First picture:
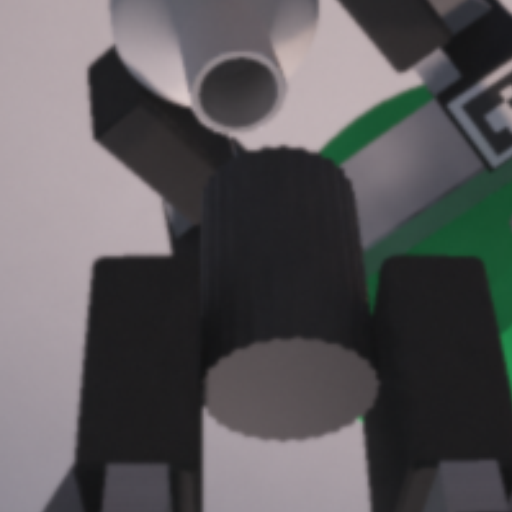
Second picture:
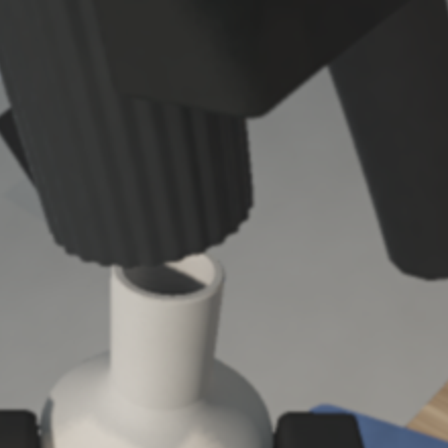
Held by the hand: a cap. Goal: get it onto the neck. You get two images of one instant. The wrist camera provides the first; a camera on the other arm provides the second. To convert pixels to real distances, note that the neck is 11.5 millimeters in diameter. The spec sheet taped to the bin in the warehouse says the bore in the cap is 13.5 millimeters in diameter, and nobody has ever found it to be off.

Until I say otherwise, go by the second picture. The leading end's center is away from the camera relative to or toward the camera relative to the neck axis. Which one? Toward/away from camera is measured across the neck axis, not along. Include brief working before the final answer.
The second picture: leading end at (150, 204), neck at (168, 268)
The first picture: leading end at (278, 203), neck at (238, 93)
Let g be the gap along the axis, d the offset away from the second picture's camera, and s the offset to the right in the second picture
s ≈ -2.0 mm
In the second picture it looks 5.4 mm out along the axis: 0.83 g + 0.56 d + 0.01 s = 5.4
In the first picture it looks 13.1 mm out along the axis: 0.48 g - 0.82 d - 0.3 s = 13.1
Solving: g = 12.1 mm, d = -8.2 mm
So: toward

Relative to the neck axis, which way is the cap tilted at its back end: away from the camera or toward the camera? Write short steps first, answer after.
If it were straight, the cap would be seen about 61° from end-on
It's seen about 57° from end-on
Its back end leans 61 - 57 = 4° toward the camera, so its leading end points away from the camera
So: toward

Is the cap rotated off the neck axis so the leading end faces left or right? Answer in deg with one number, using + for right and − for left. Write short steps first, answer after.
Leading end at (150, 204)
10 mm back along its center line: (128, 100)
If it were straight, that would be at (154, 95)
The difference has a component of 25.2 px left
At about 13.18 px/mm, that's 25.2 / 13.18 = 1.9 mm
Its back end leans asin(1.9 / 10) = 11° that way, so its leading end points right
So: 11

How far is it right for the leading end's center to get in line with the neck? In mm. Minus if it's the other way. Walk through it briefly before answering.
Leading end at (150, 204), neck at (168, 268)
Gap along the axis ≈ 12.0 mm
Pushed straight on, it lands at (144, 315)
Its miss has a component of 20.9 px left
Scale that way ≈ 10.3 px/mm
Offset = 20.9 / 10.3 = 2.0 mm
So: 2.0
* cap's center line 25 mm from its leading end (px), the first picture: (289, 385)
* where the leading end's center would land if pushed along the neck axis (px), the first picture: (262, 148)
